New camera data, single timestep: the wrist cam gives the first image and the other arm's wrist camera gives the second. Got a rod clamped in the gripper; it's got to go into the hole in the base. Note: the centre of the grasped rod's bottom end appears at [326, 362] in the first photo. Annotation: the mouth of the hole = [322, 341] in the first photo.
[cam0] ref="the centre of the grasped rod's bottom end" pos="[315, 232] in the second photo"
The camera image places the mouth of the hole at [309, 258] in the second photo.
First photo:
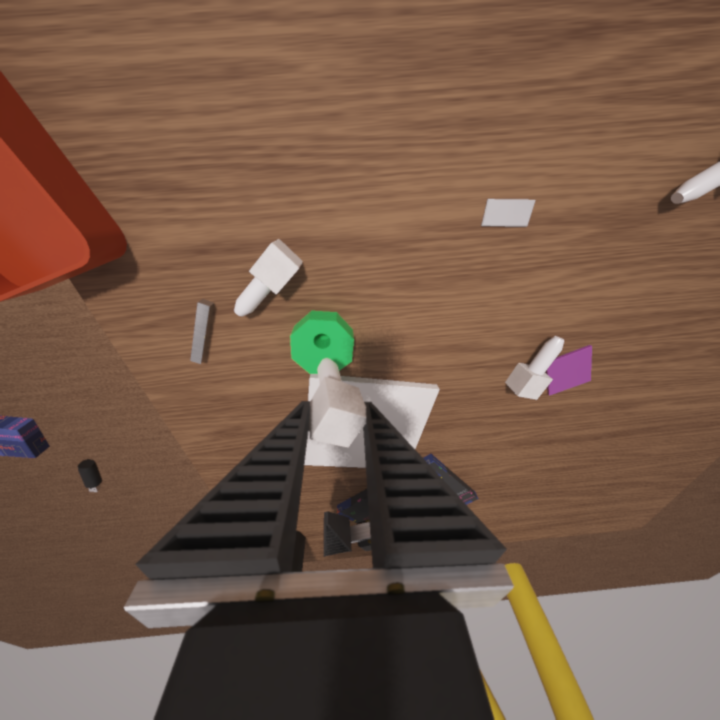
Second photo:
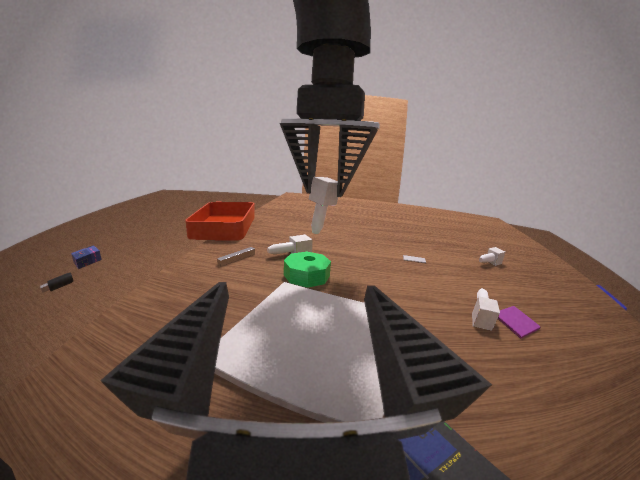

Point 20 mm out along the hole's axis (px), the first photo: [320, 353]
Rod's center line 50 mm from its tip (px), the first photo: [336, 412]
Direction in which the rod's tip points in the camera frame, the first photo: [-0.22, -0.51, 0.83]
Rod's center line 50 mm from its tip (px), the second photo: [325, 190]
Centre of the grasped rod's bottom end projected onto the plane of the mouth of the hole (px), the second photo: [313, 259]
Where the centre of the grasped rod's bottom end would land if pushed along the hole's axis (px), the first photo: [328, 341]

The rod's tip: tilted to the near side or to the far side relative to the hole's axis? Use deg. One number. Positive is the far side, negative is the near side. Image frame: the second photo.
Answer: 2

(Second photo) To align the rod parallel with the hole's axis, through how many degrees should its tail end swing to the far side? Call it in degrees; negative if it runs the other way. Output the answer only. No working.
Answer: 2

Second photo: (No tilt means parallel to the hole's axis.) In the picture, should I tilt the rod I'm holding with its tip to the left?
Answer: No

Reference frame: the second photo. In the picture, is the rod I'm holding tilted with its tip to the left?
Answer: Yes

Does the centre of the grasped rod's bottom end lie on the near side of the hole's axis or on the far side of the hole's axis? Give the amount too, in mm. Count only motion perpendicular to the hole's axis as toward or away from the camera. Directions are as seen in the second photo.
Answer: Near side, 1.2 mm

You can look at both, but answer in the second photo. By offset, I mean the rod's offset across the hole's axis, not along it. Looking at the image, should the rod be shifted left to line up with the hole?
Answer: Yes

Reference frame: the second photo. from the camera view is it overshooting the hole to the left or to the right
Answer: to the right

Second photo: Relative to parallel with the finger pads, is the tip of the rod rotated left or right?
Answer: Left
